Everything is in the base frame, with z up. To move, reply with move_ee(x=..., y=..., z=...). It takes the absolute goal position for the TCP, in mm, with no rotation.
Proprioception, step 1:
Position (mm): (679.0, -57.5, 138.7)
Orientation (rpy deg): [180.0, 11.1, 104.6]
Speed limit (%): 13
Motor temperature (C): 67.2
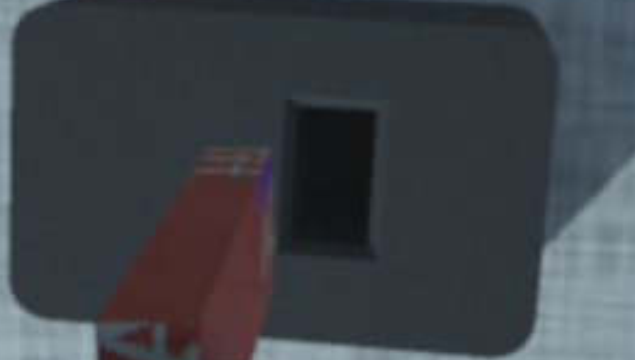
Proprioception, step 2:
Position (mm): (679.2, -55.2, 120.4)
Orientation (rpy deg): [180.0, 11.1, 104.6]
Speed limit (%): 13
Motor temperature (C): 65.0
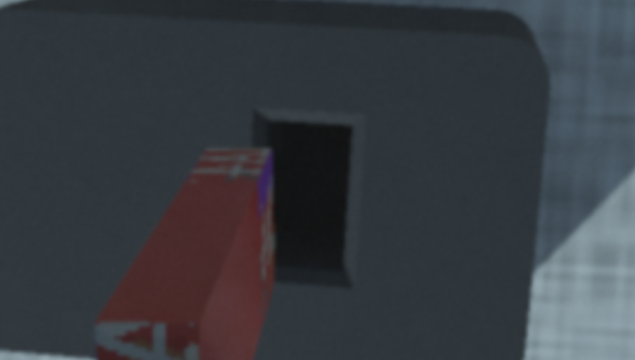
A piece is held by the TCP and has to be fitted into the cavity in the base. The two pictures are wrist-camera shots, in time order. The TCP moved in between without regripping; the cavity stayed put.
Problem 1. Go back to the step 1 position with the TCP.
move_ee(x=679.0, y=-57.5, z=138.7)
